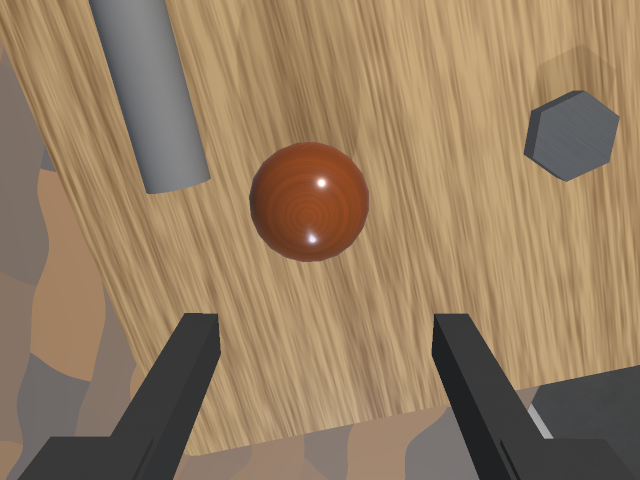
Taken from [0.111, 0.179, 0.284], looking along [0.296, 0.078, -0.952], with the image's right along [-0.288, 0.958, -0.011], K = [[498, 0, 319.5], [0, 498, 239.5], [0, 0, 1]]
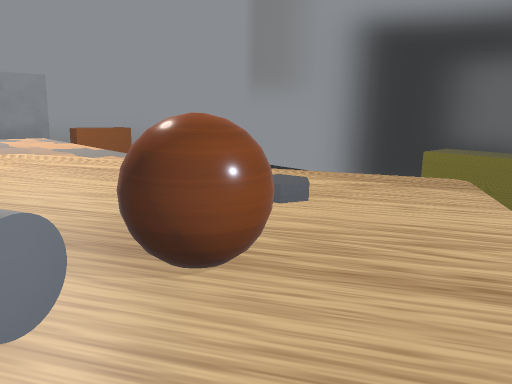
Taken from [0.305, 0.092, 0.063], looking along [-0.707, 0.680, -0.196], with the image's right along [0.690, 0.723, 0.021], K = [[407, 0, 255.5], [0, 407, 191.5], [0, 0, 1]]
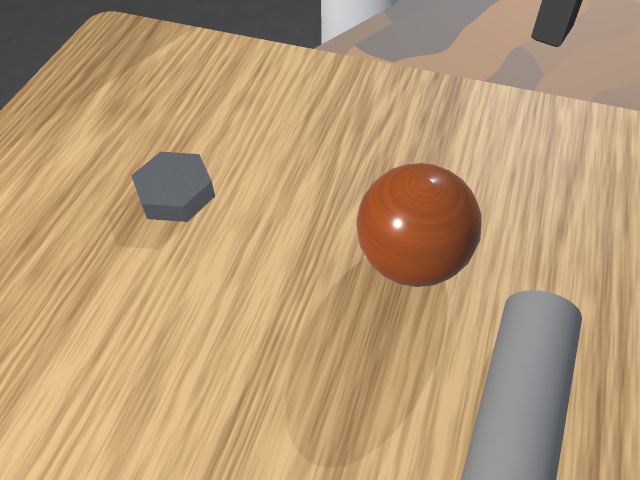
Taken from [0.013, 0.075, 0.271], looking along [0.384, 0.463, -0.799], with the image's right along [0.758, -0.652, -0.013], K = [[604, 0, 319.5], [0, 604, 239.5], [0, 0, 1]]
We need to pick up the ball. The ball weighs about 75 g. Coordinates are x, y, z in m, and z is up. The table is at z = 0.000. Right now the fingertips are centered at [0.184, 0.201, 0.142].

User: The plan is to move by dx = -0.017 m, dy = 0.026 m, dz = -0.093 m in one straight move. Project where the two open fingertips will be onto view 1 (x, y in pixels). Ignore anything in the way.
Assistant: [319, 224] and [456, 224]

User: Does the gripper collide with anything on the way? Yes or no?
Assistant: Yes
